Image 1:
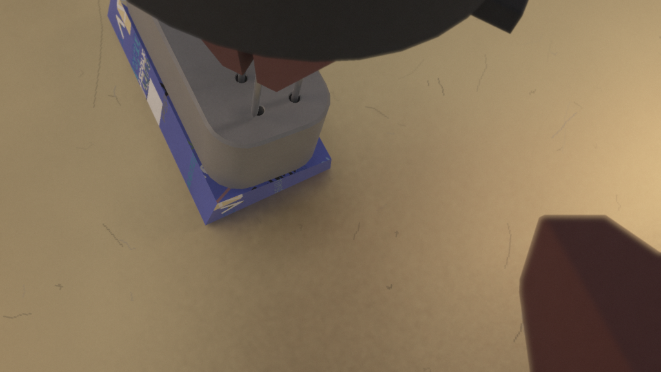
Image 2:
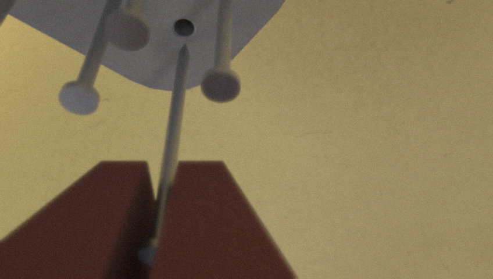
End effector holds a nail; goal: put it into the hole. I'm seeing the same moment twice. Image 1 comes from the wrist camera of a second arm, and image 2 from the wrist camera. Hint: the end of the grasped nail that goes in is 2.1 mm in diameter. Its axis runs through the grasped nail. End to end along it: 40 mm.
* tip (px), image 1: (253, 117)
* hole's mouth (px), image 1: (258, 110)
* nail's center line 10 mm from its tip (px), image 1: (256, 100)
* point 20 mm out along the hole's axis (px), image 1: (264, 71)
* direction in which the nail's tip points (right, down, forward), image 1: [-0.16, 0.39, 0.91]
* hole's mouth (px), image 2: (184, 28)
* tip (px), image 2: (185, 44)
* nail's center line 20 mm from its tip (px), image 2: (173, 129)
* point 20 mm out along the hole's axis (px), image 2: (171, 109)
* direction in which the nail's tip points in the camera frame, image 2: [0.00, -0.74, 0.67]
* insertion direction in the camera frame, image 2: [0.00, -0.72, 0.69]
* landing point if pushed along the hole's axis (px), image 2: (185, 43)
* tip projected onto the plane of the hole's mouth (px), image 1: (253, 117)

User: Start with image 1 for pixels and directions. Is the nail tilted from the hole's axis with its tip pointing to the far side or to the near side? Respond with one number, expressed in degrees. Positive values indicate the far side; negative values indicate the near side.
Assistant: 2

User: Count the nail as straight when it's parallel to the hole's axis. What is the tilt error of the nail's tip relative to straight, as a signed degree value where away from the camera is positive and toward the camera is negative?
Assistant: +2°

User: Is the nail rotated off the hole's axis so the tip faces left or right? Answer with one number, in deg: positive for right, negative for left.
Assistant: 1

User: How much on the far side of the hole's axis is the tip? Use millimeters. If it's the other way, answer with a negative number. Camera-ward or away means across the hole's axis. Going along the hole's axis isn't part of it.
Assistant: -3

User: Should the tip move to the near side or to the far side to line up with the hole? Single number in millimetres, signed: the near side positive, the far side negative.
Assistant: -3

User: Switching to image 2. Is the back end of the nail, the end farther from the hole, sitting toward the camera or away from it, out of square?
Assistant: Away from it
